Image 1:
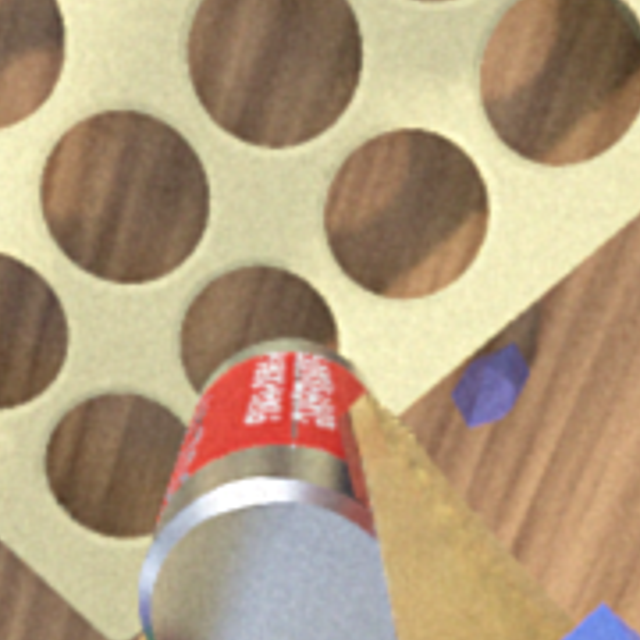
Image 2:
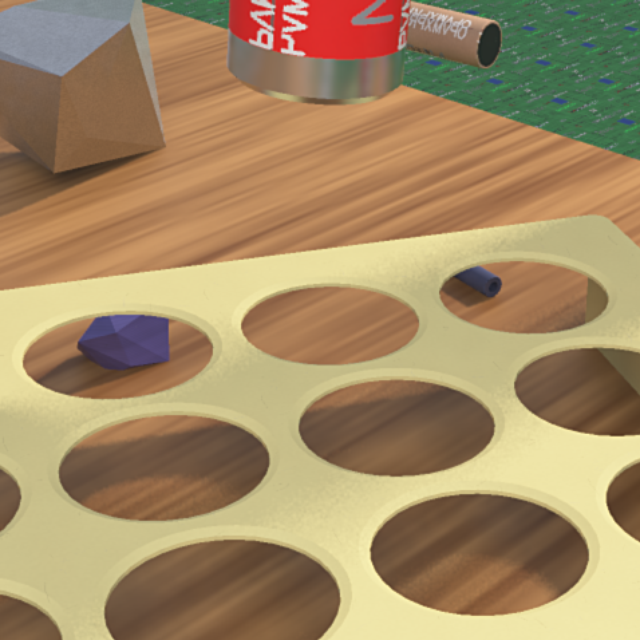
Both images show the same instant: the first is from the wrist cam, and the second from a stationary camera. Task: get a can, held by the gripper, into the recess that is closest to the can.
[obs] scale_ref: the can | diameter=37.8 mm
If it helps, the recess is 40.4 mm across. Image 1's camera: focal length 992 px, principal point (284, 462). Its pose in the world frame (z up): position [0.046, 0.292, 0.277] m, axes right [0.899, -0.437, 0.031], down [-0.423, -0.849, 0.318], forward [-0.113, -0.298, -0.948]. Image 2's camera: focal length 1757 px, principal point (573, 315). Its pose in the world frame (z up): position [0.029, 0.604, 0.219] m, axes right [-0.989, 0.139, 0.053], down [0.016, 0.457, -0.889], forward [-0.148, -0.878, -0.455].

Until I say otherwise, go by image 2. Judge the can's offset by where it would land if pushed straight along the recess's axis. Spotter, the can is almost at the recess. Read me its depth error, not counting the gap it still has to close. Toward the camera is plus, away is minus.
-7 mm

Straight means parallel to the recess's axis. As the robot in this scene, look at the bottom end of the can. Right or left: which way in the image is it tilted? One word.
left

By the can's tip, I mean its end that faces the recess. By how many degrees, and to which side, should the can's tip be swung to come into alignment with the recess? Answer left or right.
4.7 degrees, right

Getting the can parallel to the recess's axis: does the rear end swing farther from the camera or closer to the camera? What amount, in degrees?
closer, 2.2°
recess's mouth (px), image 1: (259, 347)
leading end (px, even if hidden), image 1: (289, 429)
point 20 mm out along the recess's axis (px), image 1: (260, 365)
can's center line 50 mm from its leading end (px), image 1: (281, 545)
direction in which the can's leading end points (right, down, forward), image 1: [0.03, -0.38, 0.92]
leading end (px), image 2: (314, 79)
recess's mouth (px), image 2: (330, 318)
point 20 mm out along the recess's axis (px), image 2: (329, 238)
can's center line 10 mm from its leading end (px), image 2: (318, 34)
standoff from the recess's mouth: 55 mm
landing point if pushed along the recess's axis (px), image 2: (318, 305)
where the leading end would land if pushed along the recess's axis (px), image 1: (281, 366)
